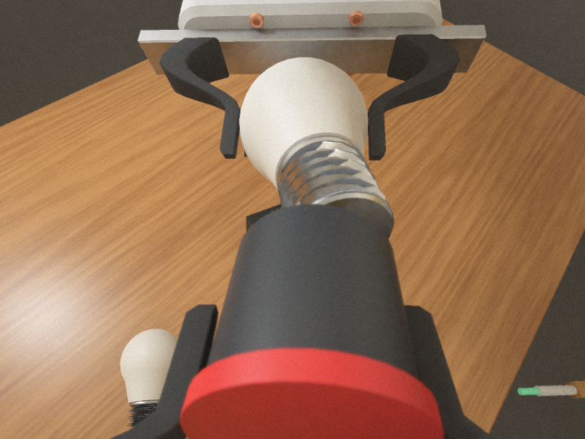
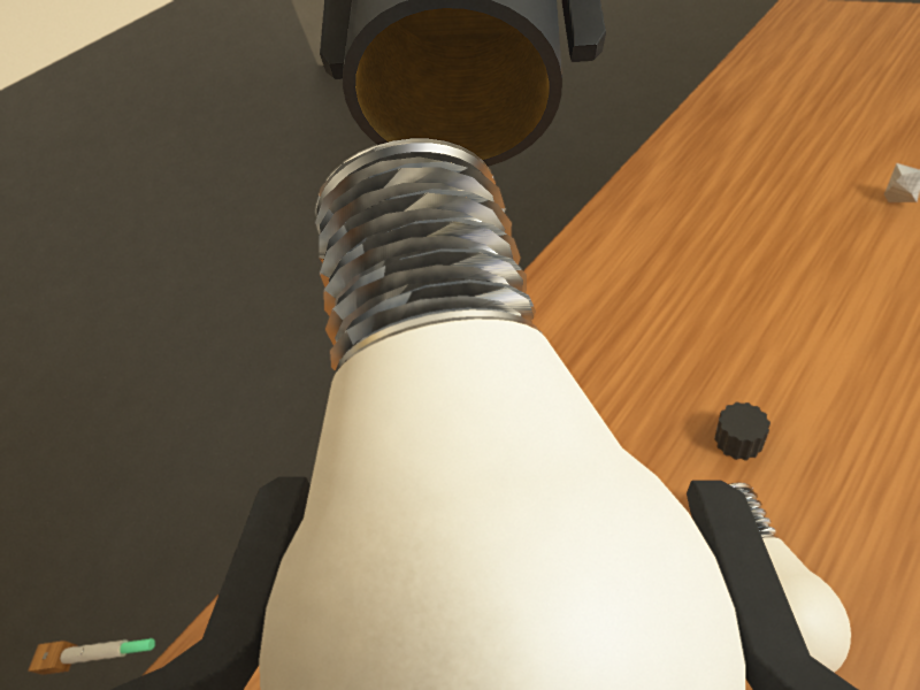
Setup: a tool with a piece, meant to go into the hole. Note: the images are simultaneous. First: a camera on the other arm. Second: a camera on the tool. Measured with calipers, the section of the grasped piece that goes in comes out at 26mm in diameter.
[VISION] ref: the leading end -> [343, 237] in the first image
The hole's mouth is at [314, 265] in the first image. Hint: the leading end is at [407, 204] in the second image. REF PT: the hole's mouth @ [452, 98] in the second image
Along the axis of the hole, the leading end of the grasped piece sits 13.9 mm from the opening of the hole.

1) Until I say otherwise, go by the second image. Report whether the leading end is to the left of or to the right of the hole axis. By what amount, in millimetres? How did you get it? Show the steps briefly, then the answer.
Leading end at [407, 204], hole at [452, 98]
Gap along the axis ≈ 13.9 mm
Pushed straight in, it lands at [412, 127]
Its miss has a component of 38.5 px to the left
Scale that way ≈ 6.96 px/mm
Offset = 38.5 / 6.96 = 5.5 mm
Answer: Left, 5.5 mm
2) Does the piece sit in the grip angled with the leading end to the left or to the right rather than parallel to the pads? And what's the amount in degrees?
Left, 13°
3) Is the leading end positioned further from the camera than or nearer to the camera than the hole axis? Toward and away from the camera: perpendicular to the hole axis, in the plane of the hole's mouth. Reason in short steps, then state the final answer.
The second image: leading end at [407, 204], hole at [452, 98]
The first image: leading end at [343, 237], hole at [314, 265]
Let g be the gap along the axis, d the offset away from the second image's camera, and s the offset to the right in the second image
s ≈ -5.5 mm
In the second image it looks 13.8 mm out along the axis: 0.69 g + 0.72 d + 0.03 s = 13.8
In the first image it looks 6.8 mm out along the axis: 0.74 g - 0.67 d - 0.1 s = 6.8
Solving: g = 13.9 mm, d = 6.1 mm
Answer: Further
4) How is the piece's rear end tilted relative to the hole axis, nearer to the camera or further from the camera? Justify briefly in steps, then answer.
If it were straight, the piece would be seen about 54° from end-on
It's seen about 50° from end-on
Its rear end leans 54 - 50 = 4° nearer to the camera, so its leading end points further from the camera
Answer: Nearer
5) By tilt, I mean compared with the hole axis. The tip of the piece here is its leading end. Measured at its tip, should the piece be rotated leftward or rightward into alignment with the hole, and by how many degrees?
Rightward, 12°
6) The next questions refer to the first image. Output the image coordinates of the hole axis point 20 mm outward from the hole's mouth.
[316, 202]
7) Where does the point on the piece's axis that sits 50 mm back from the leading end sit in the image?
[305, 132]
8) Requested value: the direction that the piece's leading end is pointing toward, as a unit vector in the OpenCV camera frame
[0.15, 0.67, -0.73]
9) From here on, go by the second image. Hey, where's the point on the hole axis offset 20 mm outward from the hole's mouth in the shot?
[448, 218]
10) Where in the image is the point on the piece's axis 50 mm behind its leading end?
[486, 588]
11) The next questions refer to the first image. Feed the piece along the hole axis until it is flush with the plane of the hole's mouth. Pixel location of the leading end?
[345, 283]
